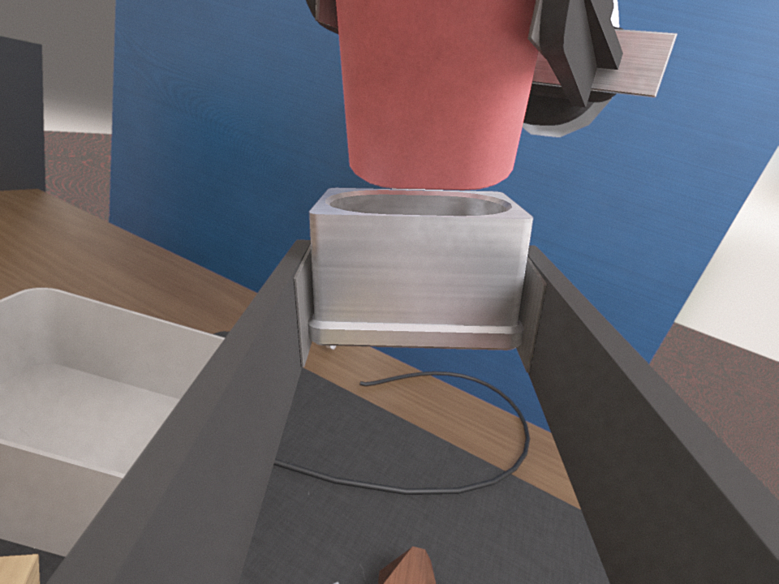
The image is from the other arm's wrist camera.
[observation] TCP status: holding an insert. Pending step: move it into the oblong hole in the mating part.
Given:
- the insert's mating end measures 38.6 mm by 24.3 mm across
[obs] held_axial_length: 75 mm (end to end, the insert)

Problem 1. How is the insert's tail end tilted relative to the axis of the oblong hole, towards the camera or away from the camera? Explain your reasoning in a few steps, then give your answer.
If it were straight, the insert would be seen about 84° from end-on
It's seen about 59° from end-on
Its tail end leans 84 - 59 = 25° towards the camera, so its tip points away from the camera
So: towards
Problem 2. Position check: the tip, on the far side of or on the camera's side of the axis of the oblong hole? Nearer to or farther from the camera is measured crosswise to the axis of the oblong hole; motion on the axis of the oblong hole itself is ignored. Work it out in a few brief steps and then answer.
Tip at (430, 163), oblong hole at (417, 201)
Gap along the axis ≈ 8.3 mm
Pushed straight in, it lands at (428, 197)
Its miss has a component of 3.7 px away from the camera
Scale that way ≈ 0.78 px/mm
Offset = 3.7 / 0.78 = 4.7 mm
So: far side
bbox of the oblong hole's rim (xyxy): [329, 190, 507, 214]
